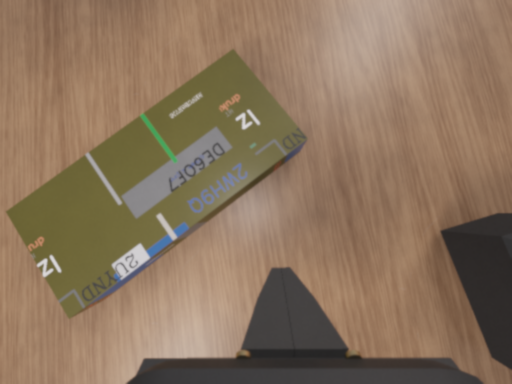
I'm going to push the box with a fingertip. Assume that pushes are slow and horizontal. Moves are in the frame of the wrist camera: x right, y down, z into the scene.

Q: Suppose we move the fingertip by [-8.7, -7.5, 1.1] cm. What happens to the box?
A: It slides, and turns counterclockwise by about 15° (seen from above).

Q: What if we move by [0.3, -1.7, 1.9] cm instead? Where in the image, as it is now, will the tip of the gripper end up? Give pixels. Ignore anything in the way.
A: [281, 233]

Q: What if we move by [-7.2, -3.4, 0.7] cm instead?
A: [162, 210]
